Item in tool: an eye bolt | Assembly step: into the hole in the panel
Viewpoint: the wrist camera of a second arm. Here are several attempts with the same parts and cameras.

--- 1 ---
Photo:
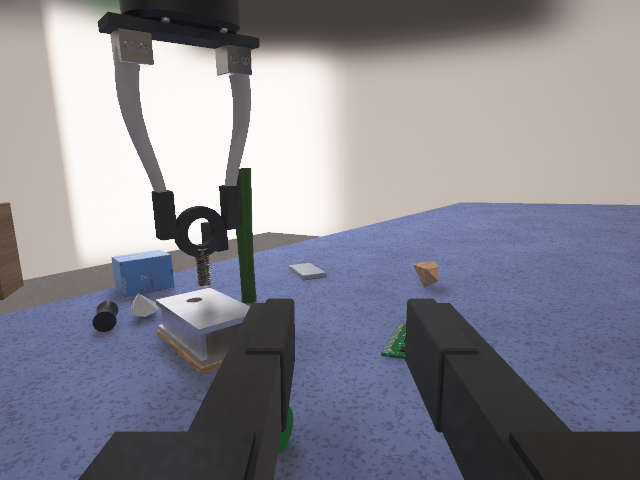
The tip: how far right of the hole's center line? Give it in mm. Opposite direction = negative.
+7
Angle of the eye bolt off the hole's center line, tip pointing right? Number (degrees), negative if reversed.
0
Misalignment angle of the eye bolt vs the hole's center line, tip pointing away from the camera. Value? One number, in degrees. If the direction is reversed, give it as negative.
+5
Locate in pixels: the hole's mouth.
[194, 300]
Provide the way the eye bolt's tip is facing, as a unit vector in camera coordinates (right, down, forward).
[0.00, 0.97, 0.25]

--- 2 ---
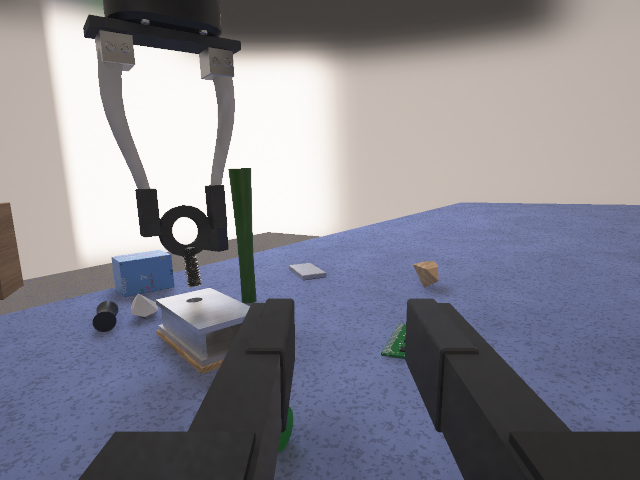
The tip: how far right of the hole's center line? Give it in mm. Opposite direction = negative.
+1
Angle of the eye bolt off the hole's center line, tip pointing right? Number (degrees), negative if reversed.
+4
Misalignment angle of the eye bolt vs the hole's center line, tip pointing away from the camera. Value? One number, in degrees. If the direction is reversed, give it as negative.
-7
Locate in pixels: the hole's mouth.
[194, 300]
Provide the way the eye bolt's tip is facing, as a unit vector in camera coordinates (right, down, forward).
[0.14, 0.99, 0.08]

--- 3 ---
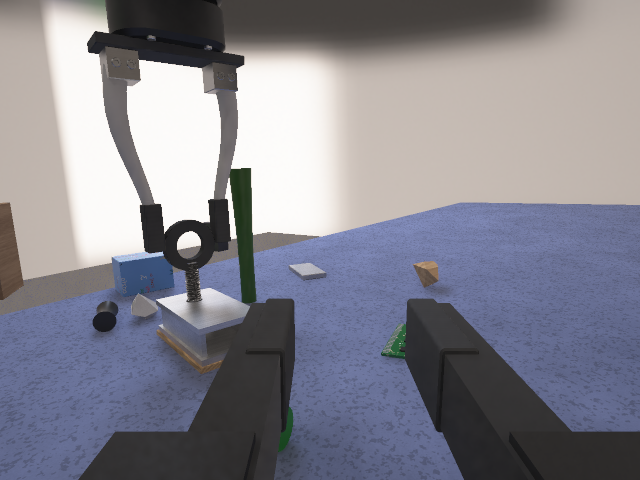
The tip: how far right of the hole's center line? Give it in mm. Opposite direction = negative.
0
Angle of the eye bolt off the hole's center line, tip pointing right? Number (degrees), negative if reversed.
0
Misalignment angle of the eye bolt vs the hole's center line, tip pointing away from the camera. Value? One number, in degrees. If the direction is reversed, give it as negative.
0
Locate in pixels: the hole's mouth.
[194, 300]
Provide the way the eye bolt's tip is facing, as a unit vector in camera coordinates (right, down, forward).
[0.04, 0.99, 0.17]

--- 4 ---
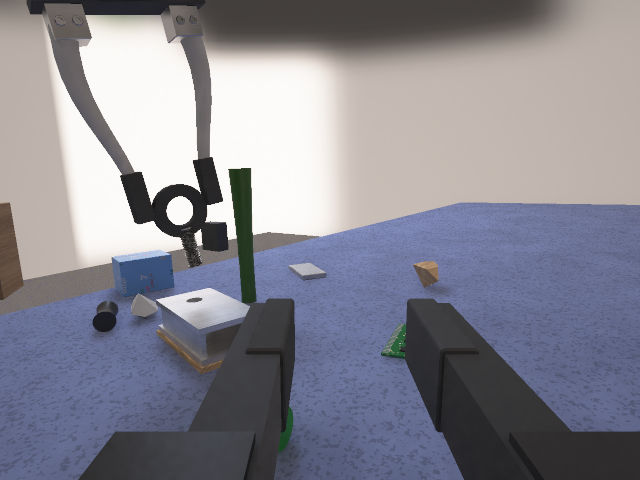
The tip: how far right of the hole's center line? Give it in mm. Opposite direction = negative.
+3
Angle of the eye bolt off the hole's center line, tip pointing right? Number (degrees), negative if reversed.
+10
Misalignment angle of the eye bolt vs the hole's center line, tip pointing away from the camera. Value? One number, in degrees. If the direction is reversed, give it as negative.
+4
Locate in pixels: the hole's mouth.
[194, 300]
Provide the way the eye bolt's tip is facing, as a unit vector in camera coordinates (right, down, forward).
[0.17, 0.94, 0.28]

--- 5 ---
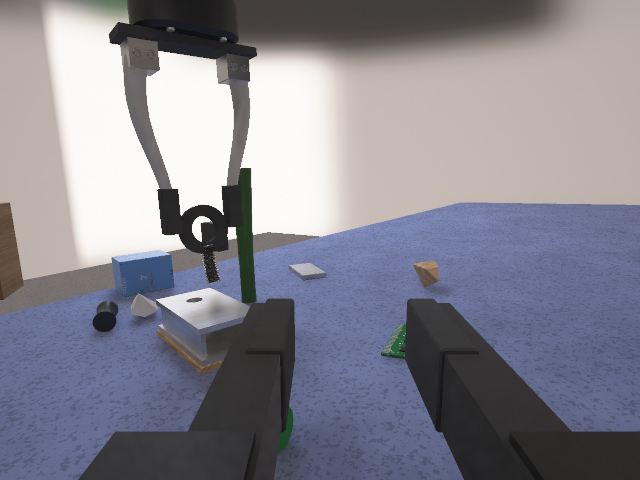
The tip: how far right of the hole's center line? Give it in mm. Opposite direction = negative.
+14
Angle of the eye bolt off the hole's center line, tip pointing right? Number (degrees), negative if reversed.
+5
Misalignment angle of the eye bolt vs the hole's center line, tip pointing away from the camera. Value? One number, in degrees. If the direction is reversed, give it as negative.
-8
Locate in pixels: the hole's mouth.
[194, 300]
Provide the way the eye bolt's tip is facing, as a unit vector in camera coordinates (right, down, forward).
[0.17, 0.98, 0.06]
